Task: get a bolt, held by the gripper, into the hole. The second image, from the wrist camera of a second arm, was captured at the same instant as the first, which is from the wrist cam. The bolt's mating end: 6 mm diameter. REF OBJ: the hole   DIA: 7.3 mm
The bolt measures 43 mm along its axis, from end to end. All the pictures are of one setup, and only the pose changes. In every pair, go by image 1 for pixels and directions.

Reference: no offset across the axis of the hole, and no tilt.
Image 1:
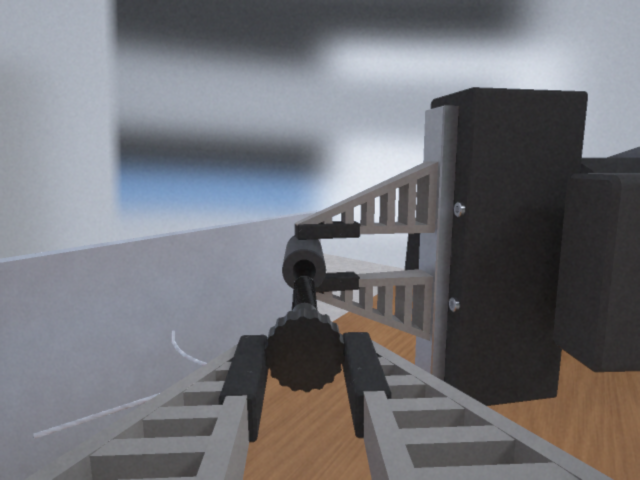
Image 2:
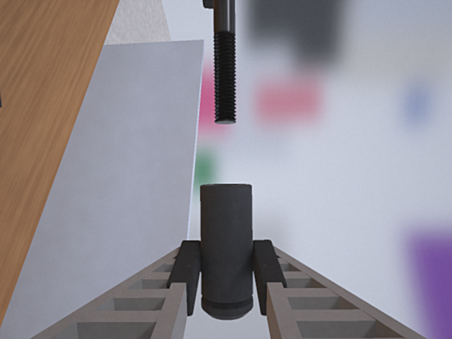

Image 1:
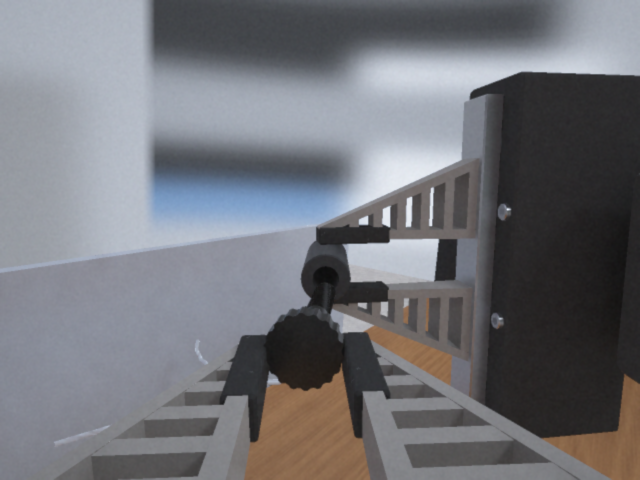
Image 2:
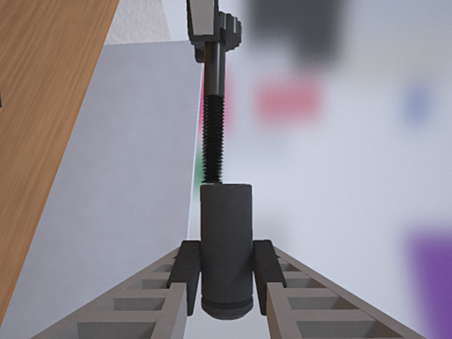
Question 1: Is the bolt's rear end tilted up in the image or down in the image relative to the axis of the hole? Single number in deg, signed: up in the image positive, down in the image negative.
2
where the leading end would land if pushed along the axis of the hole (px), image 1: (325, 292)
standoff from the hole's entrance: 0.4 mm
